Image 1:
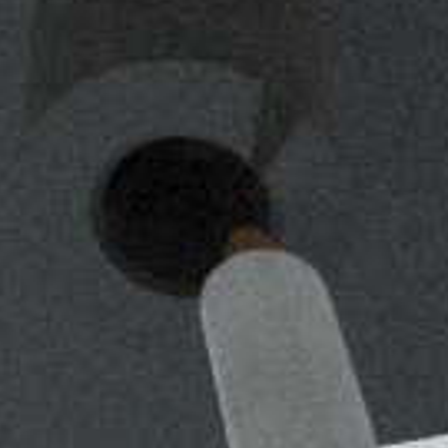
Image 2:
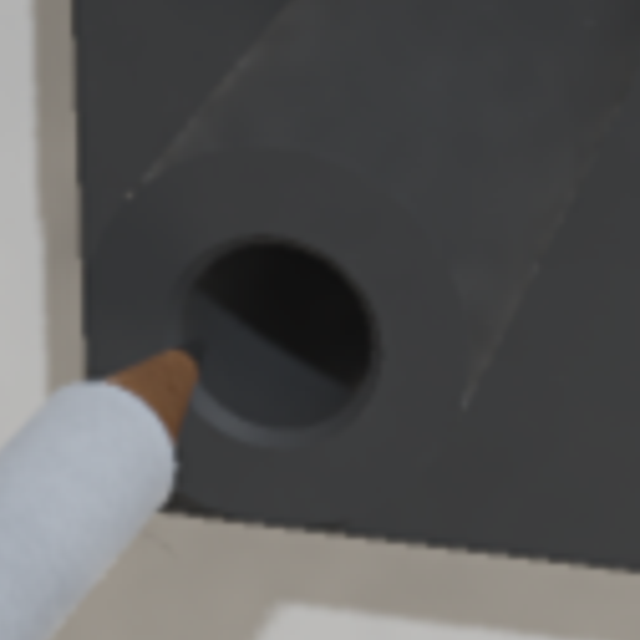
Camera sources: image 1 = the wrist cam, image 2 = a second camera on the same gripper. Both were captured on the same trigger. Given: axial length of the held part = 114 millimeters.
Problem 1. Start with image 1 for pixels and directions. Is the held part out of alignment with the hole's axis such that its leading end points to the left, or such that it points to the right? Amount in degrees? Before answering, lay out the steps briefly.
Leading end at (243, 223)
30 mm back along its center line: (286, 382)
If it were straight, that would be at (255, 386)
The difference has a component of 30.6 px to the right
At about 14.73 px/mm, that's 30.6 / 14.73 = 2.1 mm
Its back end leans asin(2.1 / 30) = 4° that way, so its leading end points to the left
So: 4° left
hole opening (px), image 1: (187, 216)
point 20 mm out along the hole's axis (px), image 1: (191, 319)
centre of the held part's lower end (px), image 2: (199, 345)
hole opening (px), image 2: (271, 343)
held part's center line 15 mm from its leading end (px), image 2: (112, 442)
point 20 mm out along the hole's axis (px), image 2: (182, 479)
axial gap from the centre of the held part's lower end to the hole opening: 2.3 mm
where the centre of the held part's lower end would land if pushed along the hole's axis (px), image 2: (209, 331)
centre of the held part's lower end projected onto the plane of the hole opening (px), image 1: (242, 212)
